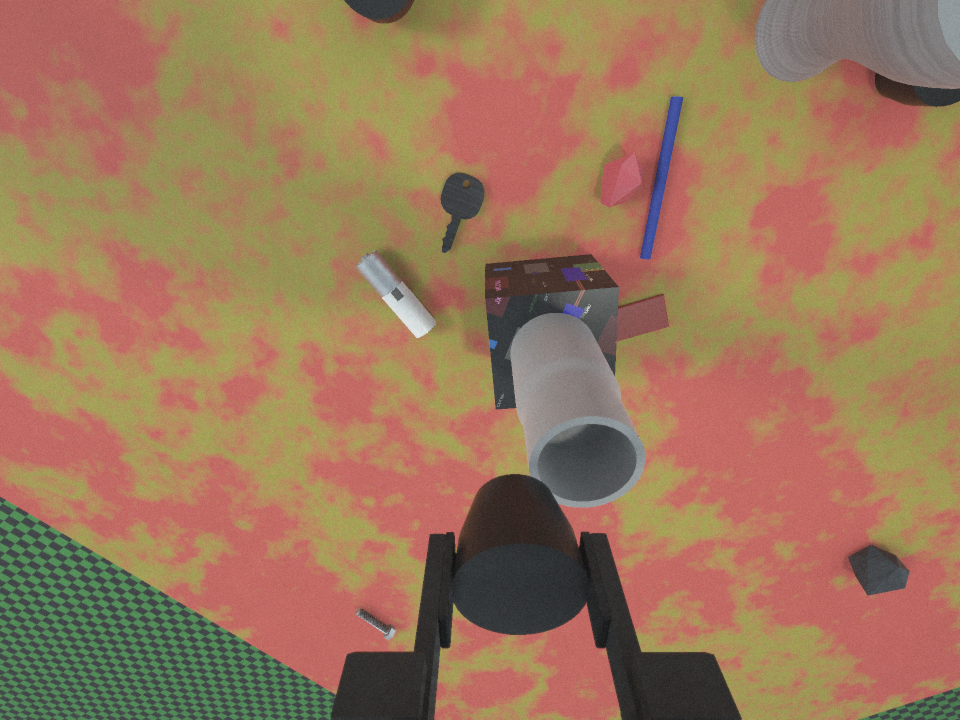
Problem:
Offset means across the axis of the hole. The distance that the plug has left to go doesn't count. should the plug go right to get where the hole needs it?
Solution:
yes
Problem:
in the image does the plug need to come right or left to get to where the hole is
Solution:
right
